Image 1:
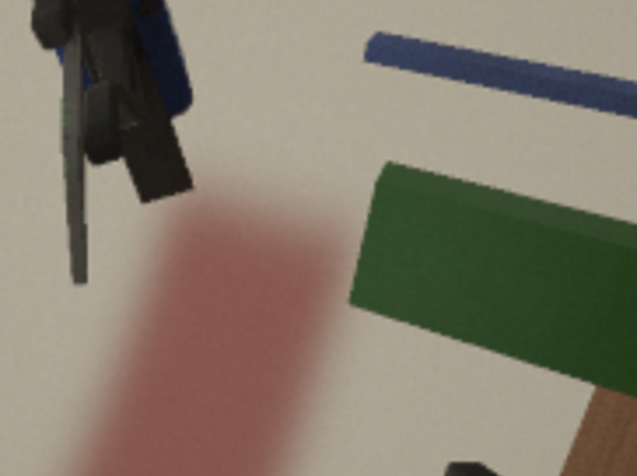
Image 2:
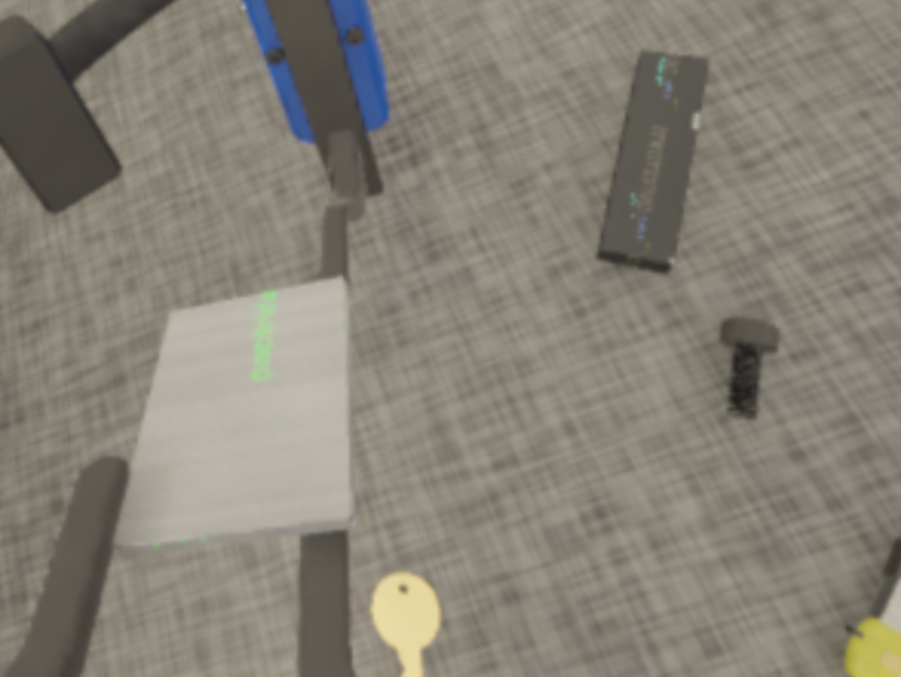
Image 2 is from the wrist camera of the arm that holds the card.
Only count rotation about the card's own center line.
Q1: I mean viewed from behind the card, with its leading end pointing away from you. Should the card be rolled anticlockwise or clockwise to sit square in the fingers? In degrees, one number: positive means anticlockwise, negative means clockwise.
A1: -17
